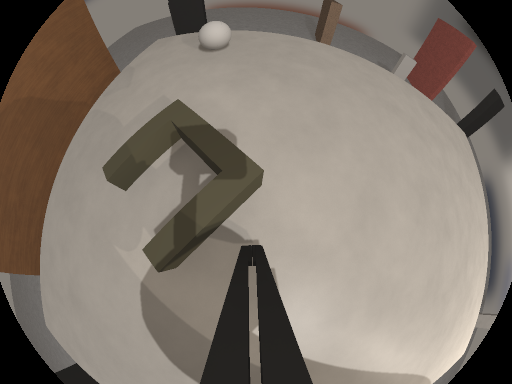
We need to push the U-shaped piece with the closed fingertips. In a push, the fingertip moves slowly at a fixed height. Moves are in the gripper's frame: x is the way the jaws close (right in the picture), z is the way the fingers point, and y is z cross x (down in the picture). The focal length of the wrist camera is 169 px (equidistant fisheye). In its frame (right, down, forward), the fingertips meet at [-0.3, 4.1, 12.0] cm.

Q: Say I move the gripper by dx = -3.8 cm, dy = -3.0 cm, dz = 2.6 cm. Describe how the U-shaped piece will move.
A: It slides along with almost no turn.

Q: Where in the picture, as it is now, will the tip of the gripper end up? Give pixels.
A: [203, 196]

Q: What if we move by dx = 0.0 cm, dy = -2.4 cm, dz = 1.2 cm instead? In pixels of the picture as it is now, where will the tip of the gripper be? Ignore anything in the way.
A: [251, 212]
